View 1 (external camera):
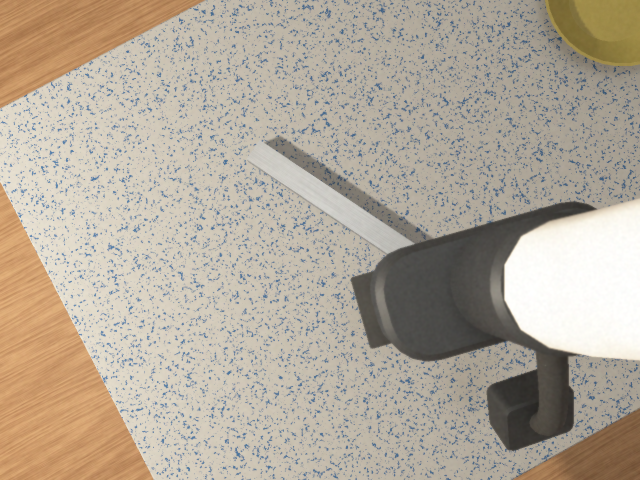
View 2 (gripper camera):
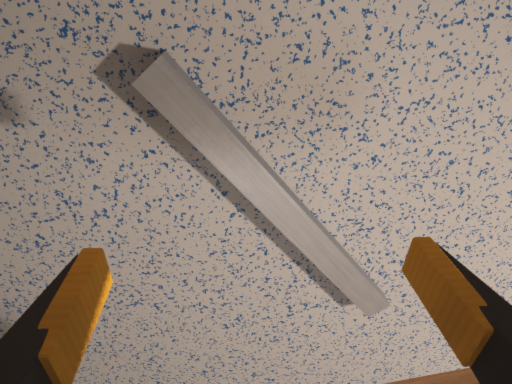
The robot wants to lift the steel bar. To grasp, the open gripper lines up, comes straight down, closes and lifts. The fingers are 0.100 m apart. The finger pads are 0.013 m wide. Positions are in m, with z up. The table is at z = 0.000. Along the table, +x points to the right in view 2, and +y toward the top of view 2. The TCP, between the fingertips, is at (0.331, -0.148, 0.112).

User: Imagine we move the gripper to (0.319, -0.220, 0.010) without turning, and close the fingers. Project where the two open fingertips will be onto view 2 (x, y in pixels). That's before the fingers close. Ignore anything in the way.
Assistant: (161, 238) and (299, 234)

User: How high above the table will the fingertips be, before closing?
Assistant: 0.010 m

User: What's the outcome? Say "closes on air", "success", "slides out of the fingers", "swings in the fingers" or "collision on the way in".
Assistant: collision on the way in
